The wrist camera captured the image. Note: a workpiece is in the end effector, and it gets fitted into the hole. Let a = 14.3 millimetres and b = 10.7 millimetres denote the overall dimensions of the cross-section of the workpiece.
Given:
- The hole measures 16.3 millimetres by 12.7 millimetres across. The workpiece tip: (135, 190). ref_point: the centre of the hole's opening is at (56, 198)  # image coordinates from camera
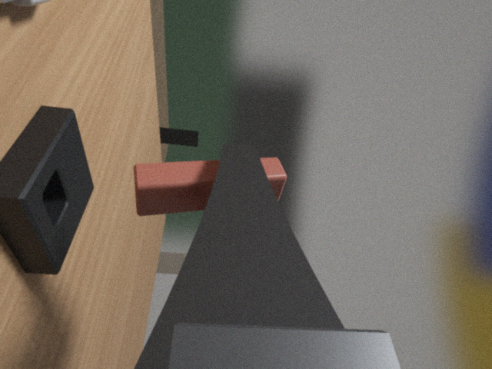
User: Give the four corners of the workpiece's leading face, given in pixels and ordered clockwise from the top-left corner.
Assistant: (133, 165), (135, 193), (136, 215), (134, 186)
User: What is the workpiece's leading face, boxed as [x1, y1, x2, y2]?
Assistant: [133, 165, 136, 215]
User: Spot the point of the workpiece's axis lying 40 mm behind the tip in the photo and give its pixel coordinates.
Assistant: (256, 182)
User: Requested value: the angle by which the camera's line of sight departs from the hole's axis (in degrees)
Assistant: 68°
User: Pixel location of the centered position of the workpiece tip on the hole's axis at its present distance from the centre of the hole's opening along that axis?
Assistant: (139, 205)
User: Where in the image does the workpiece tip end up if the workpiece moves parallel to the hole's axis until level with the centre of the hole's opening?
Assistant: (45, 182)
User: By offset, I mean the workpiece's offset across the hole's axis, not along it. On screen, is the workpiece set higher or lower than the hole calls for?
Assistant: higher
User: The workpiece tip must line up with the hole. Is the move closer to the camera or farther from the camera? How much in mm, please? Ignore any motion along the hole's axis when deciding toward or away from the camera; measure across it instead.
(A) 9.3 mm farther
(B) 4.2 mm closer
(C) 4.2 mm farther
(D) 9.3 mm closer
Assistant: A
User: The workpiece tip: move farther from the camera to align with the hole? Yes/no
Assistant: Yes
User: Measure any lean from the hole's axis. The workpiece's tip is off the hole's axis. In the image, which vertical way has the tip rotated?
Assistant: Down
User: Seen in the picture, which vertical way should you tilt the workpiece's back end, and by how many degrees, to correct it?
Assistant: Down, 10°
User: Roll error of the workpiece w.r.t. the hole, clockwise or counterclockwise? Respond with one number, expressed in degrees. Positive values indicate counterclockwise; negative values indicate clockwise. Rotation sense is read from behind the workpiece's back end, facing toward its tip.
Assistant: -1
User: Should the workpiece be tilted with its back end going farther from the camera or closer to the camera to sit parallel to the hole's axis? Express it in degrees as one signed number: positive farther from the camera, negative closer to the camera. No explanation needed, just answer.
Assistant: -11
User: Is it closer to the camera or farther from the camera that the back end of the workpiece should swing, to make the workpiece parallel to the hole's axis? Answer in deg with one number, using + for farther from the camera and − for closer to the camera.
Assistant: -11
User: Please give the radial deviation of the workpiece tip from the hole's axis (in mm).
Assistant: 10.3 mm
